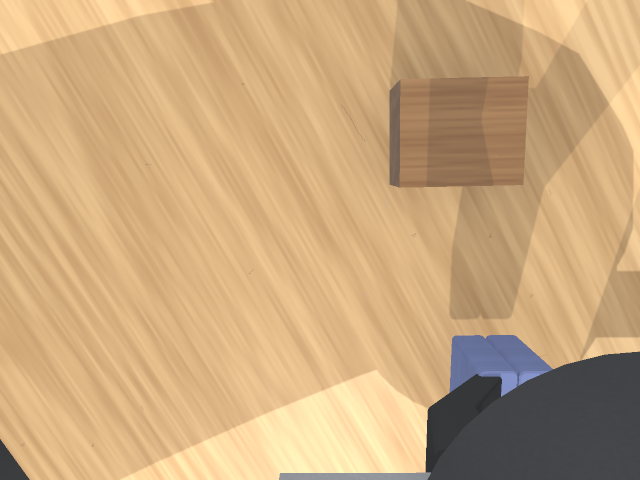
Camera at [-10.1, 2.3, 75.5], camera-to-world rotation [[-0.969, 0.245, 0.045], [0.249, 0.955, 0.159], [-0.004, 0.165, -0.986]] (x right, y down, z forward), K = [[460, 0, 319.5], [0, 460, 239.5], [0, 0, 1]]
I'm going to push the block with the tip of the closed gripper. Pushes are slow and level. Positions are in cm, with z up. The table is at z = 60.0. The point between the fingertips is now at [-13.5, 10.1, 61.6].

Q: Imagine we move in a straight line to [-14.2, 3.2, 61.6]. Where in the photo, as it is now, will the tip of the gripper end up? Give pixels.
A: [459, 158]

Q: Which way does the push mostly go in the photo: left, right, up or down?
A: up

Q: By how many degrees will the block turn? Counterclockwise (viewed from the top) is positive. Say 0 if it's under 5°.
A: 0
